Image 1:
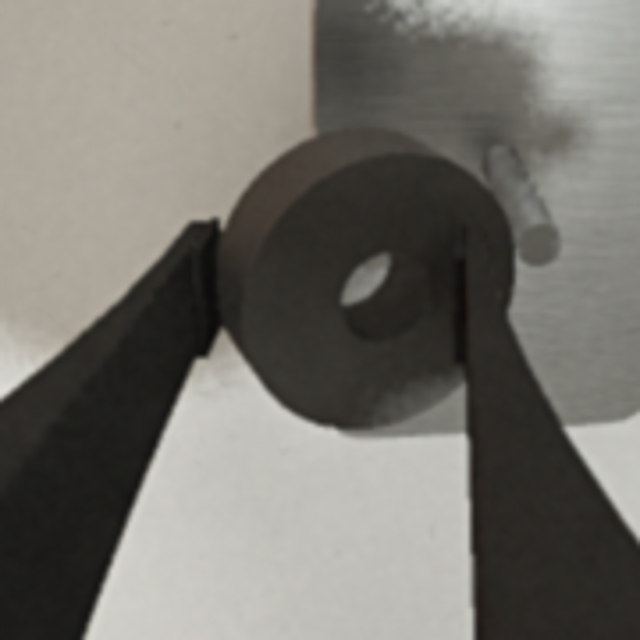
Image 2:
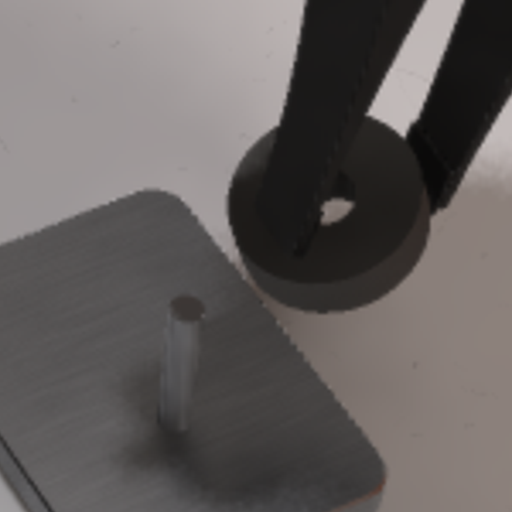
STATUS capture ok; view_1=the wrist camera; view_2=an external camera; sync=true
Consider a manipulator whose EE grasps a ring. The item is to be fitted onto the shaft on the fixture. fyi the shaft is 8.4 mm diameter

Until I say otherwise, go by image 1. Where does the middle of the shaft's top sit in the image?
[539, 245]
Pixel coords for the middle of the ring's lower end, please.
[348, 262]
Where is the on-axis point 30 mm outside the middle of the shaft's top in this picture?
[578, 328]
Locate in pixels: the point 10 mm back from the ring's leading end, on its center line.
[374, 287]
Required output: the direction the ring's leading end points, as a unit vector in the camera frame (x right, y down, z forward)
[-0.53, -0.31, 0.79]
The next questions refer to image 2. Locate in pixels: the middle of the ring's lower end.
[334, 227]
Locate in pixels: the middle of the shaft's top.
[186, 309]
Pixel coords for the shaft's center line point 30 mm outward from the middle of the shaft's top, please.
[197, 220]
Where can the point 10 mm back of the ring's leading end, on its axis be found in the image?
[327, 205]
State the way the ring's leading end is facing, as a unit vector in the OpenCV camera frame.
[0.21, 0.36, 0.91]
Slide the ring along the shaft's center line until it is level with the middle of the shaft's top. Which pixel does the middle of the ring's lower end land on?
[325, 275]
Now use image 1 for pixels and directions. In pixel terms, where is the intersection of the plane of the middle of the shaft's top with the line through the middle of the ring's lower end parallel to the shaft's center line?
[344, 219]
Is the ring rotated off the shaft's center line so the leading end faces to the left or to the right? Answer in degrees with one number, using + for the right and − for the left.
-20
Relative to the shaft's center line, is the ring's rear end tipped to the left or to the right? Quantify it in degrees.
right, 20 deg
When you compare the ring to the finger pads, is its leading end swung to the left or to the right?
left
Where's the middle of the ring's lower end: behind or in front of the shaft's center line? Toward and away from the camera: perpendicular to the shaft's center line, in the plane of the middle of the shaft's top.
in front
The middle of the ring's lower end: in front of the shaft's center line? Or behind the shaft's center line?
in front
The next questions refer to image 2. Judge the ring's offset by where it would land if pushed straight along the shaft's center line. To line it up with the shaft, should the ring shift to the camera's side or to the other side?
the camera's side
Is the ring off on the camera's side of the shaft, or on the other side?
the other side
